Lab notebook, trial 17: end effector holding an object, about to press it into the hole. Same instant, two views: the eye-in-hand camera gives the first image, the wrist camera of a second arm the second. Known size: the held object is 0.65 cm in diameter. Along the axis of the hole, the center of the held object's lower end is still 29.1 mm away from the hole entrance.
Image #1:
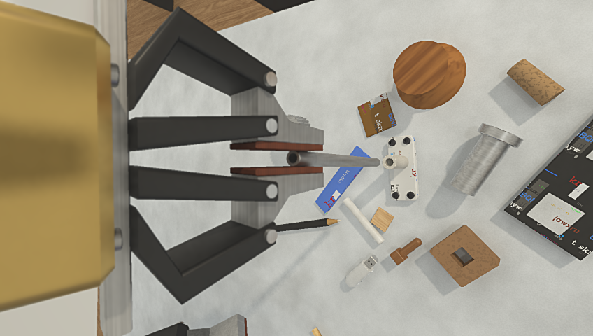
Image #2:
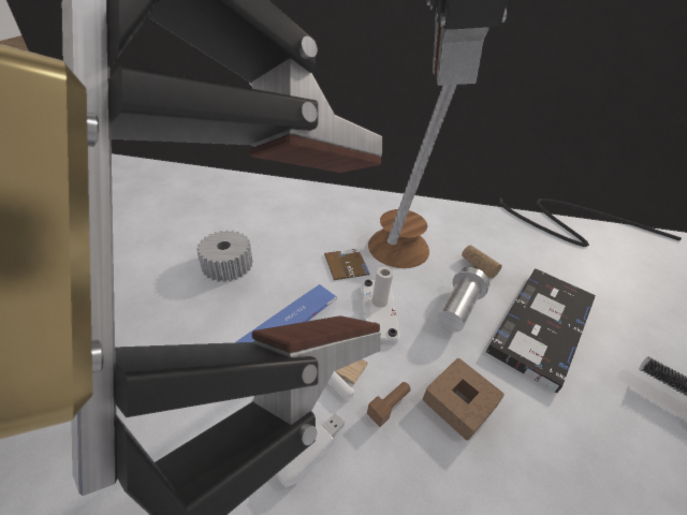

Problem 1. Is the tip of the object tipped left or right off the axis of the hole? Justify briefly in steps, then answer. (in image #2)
Tip at (391, 241)
50 mm back along its center line: (415, 177)
If it were straight, that would be at (403, 176)
The difference has a component of 12.1 px right
At about 1.69 px/mm, that's 12.1 / 1.69 = 7.2 mm
Its tail end leans asin(7.2 / 50) = 8° that way, so its tip points left
Answer: left
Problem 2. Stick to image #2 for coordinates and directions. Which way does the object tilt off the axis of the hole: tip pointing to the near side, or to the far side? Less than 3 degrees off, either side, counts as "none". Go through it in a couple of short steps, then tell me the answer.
Tip at (391, 241)
50 mm back along its center line: (415, 177)
If it were straight, that would be at (403, 176)
The difference has a component of 1.4 px to the far side
At about 0.8 px/mm, that's 1.4 / 0.8 = 1.7 mm
Its tail end leans asin(1.7 / 50) = 2° that way, so its tip points to the near side
Answer: none
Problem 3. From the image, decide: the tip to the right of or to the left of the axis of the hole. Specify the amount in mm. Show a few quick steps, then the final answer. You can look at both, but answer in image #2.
Tip at (391, 241), hole at (384, 272)
Gap along the axis ≈ 29.1 mm
Pushed straight in, it lands at (386, 272)
Its miss has a component of 1.3 px right
Scale that way ≈ 1.37 px/mm
Offset = 1.3 / 1.37 = 0.9 mm
Answer: 0.9 mm right
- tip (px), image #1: (375, 162)
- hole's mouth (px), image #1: (389, 162)
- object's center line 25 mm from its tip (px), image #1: (365, 161)
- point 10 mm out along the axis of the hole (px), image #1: (384, 162)
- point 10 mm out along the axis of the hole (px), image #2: (386, 262)
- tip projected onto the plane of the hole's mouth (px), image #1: (390, 162)
